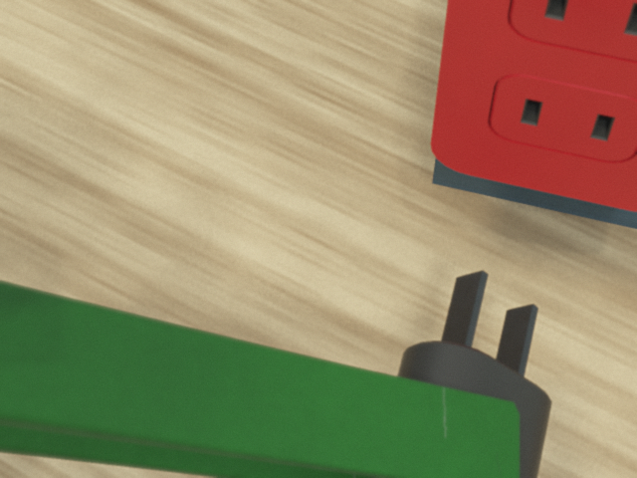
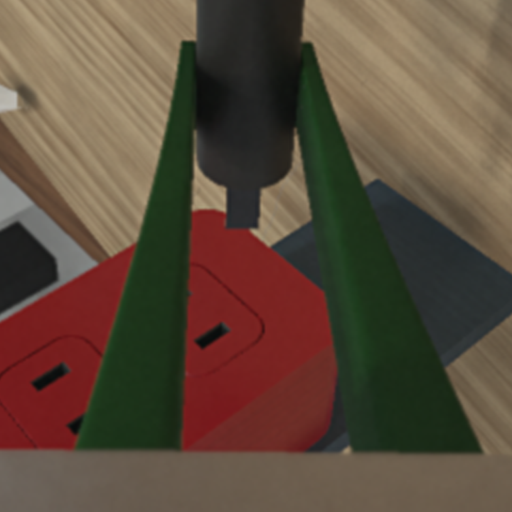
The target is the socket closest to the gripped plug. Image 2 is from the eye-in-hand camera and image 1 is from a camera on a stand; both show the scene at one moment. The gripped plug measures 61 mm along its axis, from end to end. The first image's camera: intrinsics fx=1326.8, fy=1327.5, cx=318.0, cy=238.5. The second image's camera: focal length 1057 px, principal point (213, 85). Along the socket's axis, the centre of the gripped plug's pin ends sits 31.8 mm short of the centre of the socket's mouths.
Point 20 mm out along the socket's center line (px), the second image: (192, 251)
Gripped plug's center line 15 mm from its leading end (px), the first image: (480, 369)
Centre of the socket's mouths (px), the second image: (192, 316)
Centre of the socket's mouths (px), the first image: (566, 120)
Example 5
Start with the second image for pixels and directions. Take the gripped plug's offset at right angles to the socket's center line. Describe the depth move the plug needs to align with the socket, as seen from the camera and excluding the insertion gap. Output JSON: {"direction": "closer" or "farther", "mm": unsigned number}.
{"direction": "closer", "mm": 1.5}
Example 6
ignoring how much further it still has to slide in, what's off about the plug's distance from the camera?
it's too far
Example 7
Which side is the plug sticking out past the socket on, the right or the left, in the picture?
right
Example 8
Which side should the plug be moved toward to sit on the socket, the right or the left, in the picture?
left
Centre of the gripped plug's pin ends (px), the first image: (498, 290)
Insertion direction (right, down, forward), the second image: [-0.01, 0.79, 0.61]
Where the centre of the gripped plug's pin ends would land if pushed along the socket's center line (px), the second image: (237, 312)
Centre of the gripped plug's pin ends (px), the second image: (241, 204)
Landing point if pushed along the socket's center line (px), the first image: (532, 138)
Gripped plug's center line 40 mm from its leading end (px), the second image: (247, 34)
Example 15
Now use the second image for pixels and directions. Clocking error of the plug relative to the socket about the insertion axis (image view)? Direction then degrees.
CW 40 deg
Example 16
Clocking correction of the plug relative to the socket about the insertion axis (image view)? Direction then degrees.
CCW 40 deg
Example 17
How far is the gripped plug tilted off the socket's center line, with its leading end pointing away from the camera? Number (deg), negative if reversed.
0
